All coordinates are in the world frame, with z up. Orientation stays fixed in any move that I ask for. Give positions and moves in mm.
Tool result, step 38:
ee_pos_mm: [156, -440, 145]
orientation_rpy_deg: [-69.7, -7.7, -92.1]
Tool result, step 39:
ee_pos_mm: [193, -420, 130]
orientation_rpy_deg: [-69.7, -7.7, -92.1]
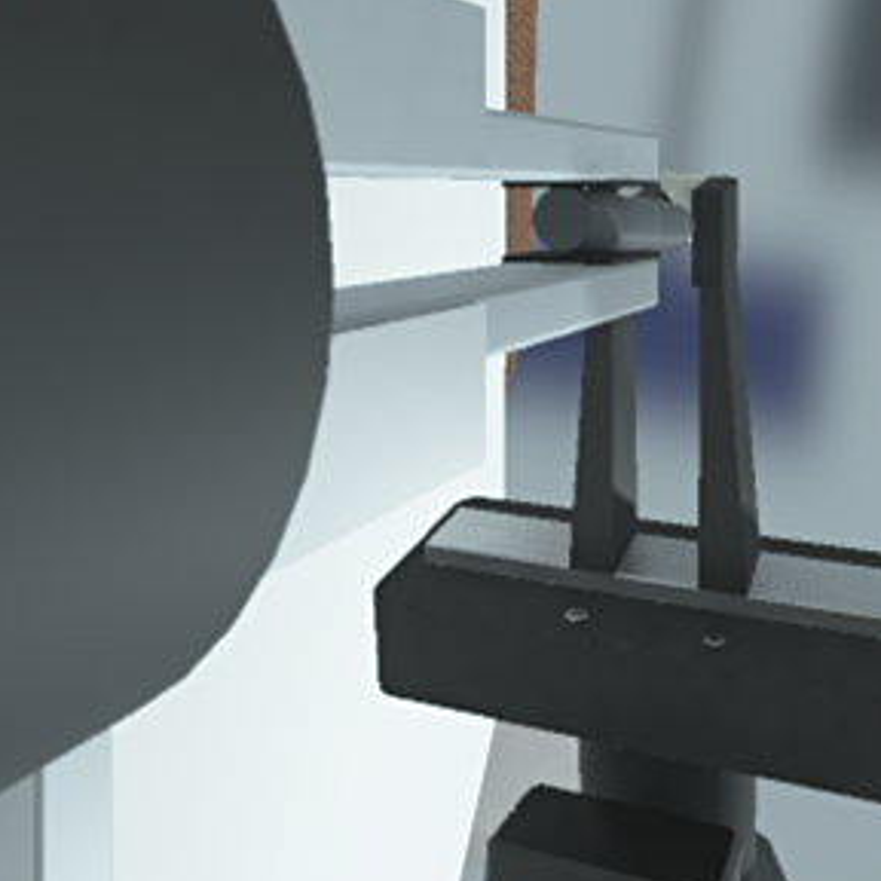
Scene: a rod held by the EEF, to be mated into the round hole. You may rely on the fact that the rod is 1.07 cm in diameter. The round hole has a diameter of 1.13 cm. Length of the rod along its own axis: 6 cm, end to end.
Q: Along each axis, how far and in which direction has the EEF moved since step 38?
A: [37, 20, -15]

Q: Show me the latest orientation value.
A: [-69.7, -7.7, -92.1]
